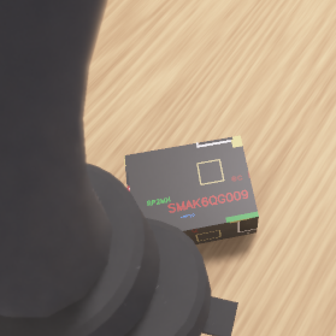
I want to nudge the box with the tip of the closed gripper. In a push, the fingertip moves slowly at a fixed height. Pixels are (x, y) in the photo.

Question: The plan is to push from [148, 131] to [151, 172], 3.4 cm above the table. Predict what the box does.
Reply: It slides, and turns counterclockwise by about 20° (seen from above).

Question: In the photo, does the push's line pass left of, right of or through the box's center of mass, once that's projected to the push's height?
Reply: Left of it

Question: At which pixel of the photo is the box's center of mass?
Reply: [191, 194]

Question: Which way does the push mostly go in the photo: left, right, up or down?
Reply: down
